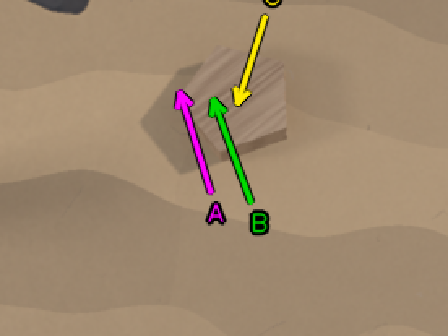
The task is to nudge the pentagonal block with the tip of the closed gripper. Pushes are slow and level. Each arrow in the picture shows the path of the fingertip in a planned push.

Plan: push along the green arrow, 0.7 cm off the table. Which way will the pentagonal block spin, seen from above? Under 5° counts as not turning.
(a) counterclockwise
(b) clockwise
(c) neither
b
